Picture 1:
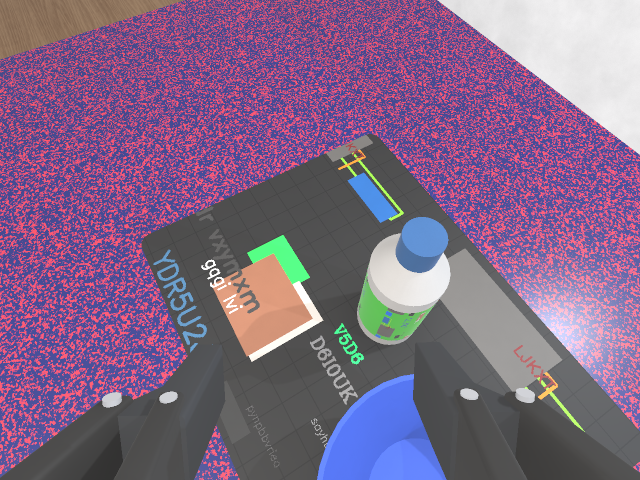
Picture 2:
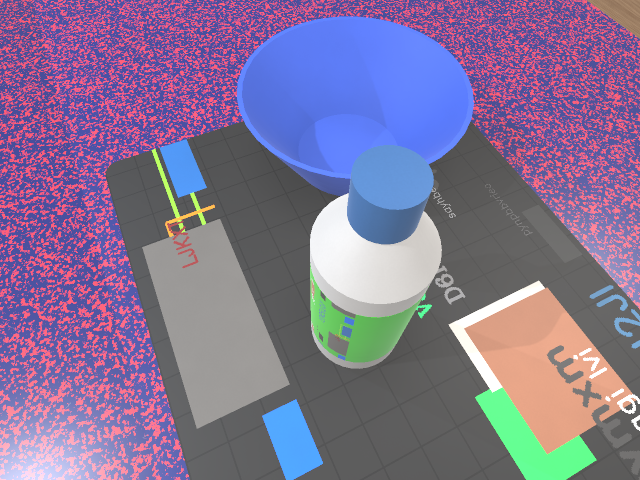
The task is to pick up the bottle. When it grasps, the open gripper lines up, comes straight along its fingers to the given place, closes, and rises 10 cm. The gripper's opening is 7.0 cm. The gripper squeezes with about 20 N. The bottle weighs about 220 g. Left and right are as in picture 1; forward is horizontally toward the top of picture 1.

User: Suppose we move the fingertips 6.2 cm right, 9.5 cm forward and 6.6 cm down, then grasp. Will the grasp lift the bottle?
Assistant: Yes
